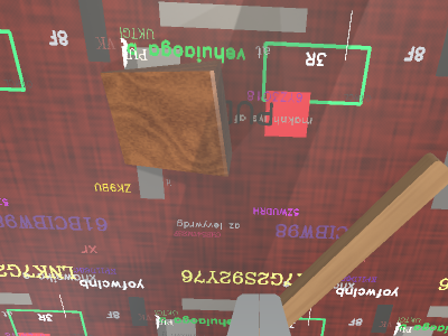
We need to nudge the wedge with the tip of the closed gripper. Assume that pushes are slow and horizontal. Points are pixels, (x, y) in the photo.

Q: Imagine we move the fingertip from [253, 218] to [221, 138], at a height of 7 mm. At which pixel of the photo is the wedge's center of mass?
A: [182, 118]

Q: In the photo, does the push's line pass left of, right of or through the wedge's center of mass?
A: Right of it

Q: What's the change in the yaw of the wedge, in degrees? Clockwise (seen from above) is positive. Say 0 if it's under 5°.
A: -7
